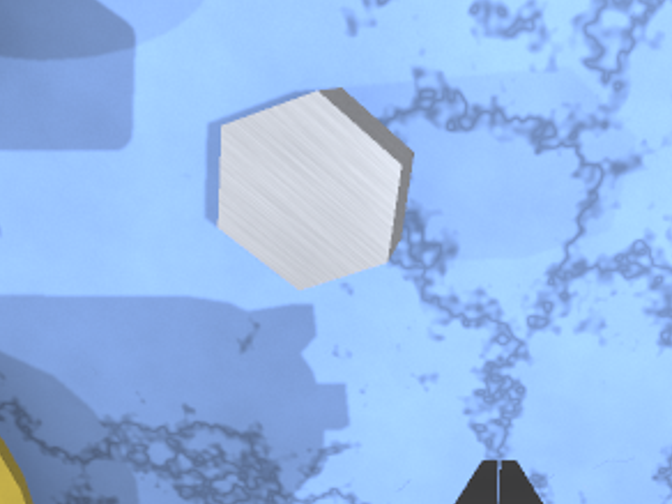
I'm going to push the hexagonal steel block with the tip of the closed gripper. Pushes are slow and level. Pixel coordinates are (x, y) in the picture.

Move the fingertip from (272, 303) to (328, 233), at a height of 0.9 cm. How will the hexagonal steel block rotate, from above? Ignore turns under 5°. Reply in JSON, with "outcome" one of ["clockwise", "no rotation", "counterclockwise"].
{"outcome": "counterclockwise"}

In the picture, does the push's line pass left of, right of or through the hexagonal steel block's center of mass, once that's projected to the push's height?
Right of it

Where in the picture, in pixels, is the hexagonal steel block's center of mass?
(320, 188)
